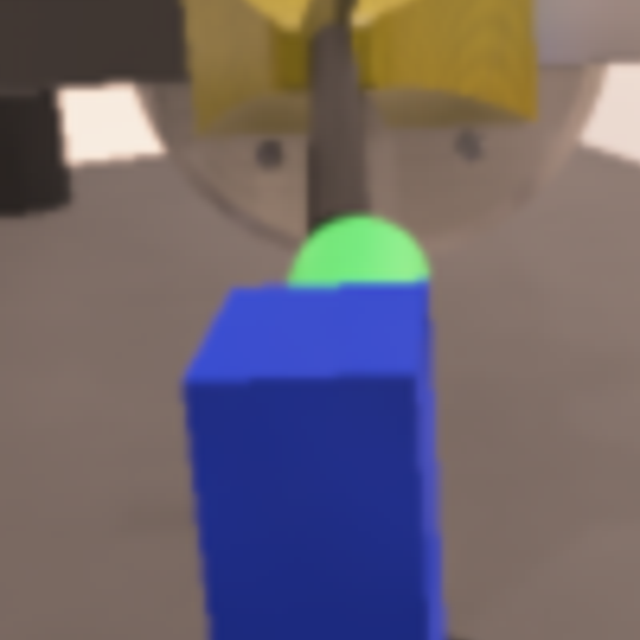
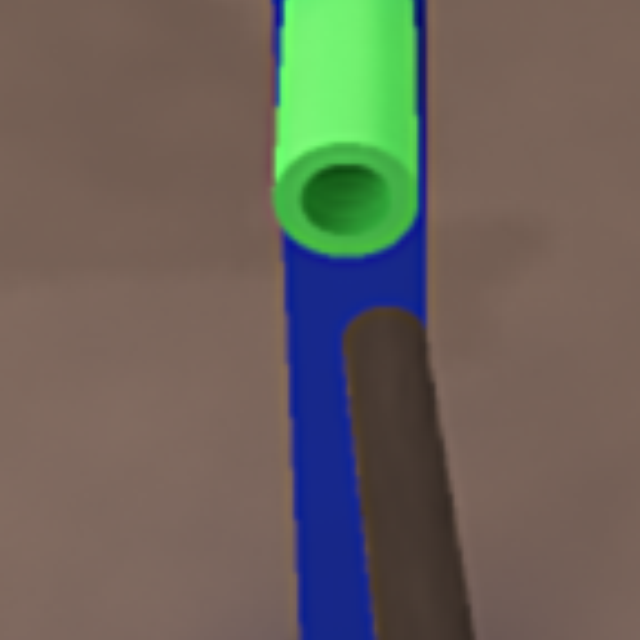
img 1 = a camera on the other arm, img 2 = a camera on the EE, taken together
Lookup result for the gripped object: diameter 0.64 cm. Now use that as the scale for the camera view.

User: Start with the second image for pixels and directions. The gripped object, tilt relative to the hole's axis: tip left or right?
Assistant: Left
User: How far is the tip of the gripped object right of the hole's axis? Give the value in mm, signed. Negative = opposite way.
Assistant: 3.0
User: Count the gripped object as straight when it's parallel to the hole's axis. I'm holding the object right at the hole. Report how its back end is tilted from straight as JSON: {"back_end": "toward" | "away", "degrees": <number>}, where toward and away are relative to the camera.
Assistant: {"back_end": "toward", "degrees": 4}
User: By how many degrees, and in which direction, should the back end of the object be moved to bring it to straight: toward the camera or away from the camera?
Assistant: 4°, away from the camera
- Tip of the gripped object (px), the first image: (340, 246)
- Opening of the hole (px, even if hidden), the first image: (361, 287)
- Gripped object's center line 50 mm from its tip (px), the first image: (336, 128)
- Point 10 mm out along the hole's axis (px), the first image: (368, 260)
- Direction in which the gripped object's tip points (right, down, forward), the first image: [0.03, 0.47, -0.88]
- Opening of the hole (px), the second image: (346, 200)
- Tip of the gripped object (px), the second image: (384, 340)
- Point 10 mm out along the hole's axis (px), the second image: (344, 281)
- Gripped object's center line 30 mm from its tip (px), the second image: (424, 634)
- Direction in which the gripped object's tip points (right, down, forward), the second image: [-0.10, -0.44, 0.89]
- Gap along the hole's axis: 16.6 mm
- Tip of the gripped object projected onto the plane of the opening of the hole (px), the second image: (383, 200)
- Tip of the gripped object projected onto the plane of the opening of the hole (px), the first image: (326, 289)
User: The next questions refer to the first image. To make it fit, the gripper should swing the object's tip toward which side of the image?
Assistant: Left
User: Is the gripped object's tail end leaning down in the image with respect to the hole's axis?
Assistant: No
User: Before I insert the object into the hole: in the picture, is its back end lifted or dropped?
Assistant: Lifted
